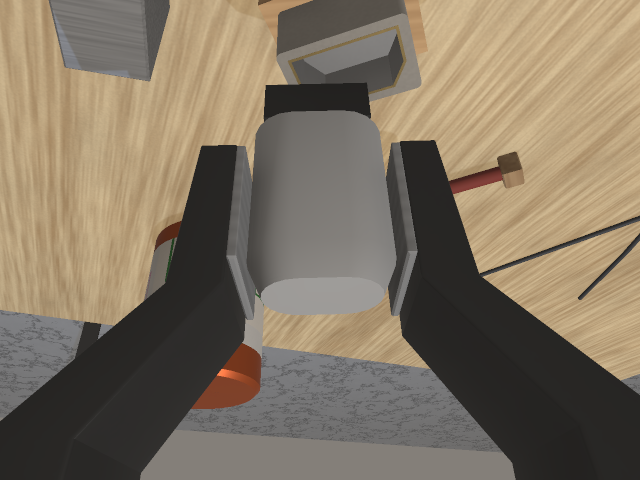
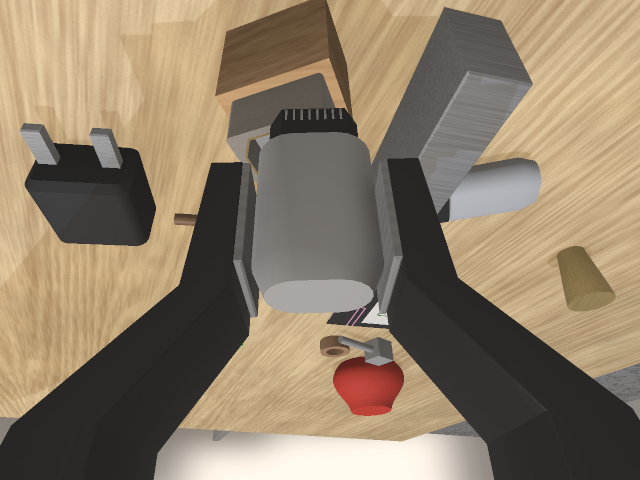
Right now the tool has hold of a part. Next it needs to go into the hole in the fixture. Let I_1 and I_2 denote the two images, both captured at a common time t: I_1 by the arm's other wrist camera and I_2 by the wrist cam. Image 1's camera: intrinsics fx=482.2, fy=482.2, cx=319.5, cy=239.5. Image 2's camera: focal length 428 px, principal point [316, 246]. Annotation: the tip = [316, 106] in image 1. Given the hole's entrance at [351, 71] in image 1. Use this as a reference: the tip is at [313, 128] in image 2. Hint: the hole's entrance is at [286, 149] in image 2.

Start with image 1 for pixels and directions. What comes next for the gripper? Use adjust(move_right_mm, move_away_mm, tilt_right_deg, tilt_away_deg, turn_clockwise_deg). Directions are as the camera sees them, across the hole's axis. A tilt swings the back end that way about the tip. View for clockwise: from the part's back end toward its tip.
adjust(7.5, -7.1, 0, 0, -19)
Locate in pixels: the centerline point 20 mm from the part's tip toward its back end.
[318, 177]
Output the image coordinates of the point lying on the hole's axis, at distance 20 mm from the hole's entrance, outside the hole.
[357, 143]
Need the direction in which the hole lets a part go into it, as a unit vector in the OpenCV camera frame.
[-0.02, -0.83, 0.56]
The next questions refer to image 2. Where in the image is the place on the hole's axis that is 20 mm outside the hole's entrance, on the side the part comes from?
[285, 211]
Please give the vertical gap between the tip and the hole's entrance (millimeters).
1.1
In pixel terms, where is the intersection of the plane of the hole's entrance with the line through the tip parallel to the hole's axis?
[313, 125]
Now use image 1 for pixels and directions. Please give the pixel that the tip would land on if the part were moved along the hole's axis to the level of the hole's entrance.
[316, 102]
